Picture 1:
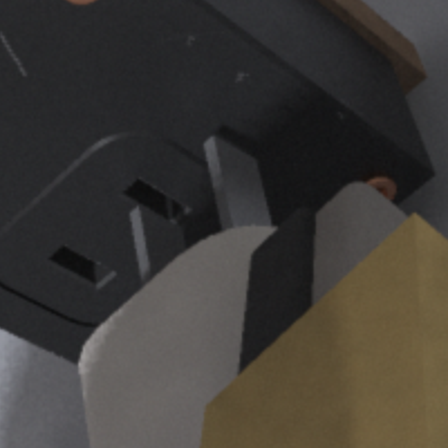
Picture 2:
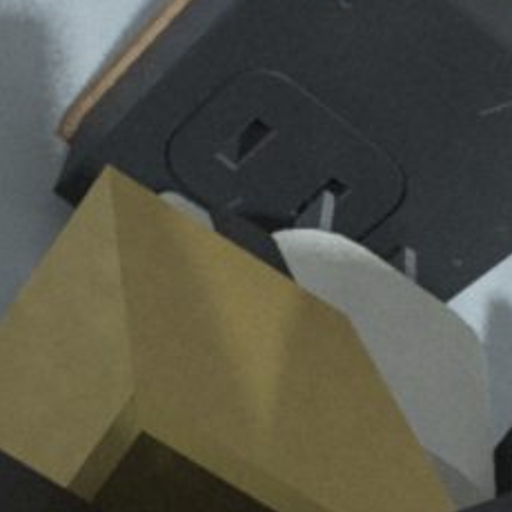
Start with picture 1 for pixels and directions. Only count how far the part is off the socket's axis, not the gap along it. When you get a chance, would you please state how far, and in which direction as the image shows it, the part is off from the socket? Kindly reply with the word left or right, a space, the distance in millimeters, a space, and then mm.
right 9.5 mm
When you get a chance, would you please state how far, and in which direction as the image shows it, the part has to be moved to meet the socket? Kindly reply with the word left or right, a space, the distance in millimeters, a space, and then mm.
left 9.5 mm
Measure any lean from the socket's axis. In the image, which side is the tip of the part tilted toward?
Right
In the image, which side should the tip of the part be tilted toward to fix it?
Left
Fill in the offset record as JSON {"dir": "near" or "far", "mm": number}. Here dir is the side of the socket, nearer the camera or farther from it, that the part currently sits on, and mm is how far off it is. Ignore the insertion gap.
{"dir": "near", "mm": 7.4}
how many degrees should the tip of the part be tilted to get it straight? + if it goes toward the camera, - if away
-2°
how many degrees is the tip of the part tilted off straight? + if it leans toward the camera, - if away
+2°
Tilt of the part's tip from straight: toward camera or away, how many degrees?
Toward, 2°
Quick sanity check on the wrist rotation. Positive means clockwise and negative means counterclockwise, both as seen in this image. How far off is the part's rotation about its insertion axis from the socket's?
-4°
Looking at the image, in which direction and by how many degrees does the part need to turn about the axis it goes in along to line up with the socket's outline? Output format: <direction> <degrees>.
clockwise 4
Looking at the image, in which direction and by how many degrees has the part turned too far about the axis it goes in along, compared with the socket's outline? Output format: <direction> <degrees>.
counterclockwise 4
